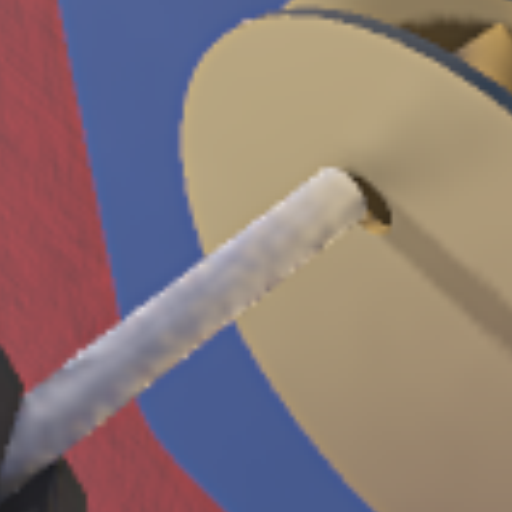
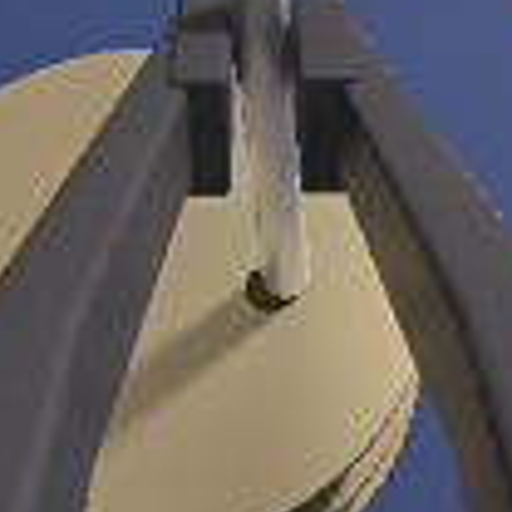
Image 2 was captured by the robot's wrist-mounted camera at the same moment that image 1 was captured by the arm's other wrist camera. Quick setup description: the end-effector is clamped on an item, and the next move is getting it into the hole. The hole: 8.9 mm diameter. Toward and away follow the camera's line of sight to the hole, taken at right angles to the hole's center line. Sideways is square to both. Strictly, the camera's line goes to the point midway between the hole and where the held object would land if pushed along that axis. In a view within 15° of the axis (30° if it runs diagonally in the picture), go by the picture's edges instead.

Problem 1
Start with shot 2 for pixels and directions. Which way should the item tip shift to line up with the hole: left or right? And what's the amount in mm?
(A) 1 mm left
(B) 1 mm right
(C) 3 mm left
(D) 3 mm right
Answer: C
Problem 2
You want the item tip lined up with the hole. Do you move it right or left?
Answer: left
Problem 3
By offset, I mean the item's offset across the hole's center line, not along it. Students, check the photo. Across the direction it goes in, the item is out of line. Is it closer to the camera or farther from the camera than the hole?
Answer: Farther
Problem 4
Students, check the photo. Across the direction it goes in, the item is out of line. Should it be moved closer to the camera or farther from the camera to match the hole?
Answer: Closer
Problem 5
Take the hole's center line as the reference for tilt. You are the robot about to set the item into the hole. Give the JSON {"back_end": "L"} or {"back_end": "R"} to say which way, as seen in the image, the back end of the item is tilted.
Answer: {"back_end": "L"}
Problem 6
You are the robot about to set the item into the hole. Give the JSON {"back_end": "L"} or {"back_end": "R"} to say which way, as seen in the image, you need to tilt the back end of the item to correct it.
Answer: {"back_end": "R"}
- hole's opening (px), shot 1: [366, 206]
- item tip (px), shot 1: [343, 193]
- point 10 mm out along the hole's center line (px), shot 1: [309, 245]
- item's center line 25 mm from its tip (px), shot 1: [198, 305]
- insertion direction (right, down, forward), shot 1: [0.78, -0.48, 0.40]
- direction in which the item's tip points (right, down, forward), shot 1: [0.75, -0.53, 0.39]
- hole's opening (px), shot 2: [270, 288]
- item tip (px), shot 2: [285, 276]
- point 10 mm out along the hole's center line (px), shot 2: [269, 256]
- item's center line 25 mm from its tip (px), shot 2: [276, 190]
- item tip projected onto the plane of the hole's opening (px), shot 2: [285, 280]
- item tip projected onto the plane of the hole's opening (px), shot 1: [350, 188]
